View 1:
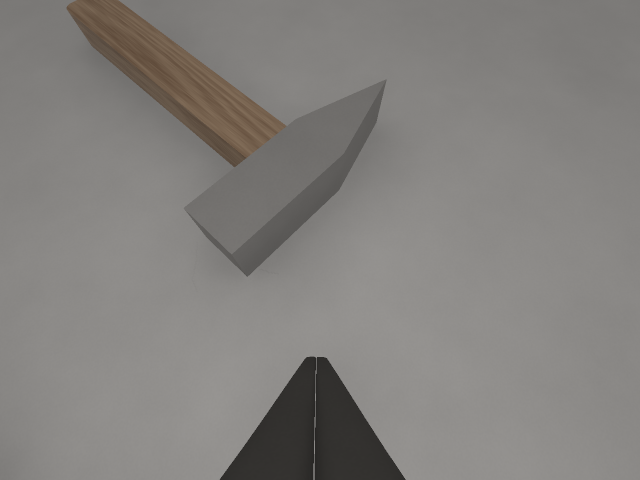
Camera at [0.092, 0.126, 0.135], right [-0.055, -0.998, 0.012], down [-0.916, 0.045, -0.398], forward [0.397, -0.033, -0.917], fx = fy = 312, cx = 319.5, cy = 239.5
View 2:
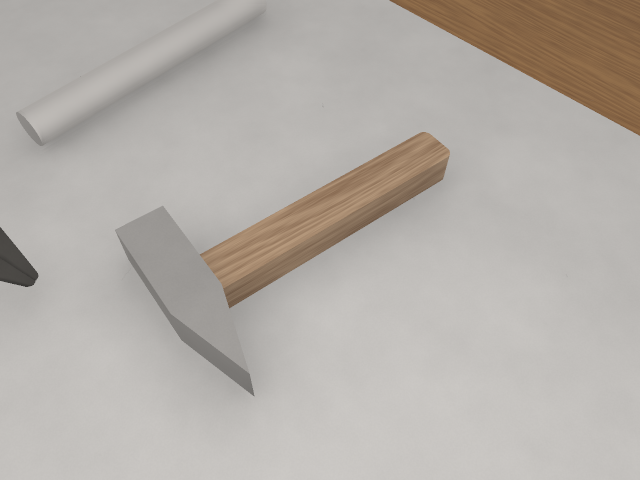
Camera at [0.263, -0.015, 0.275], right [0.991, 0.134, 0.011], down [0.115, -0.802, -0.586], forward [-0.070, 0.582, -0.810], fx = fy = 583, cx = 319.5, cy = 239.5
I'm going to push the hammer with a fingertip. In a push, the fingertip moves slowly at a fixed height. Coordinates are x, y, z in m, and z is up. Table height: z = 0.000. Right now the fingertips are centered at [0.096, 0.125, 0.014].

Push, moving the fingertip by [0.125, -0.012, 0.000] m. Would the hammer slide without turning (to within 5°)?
No.
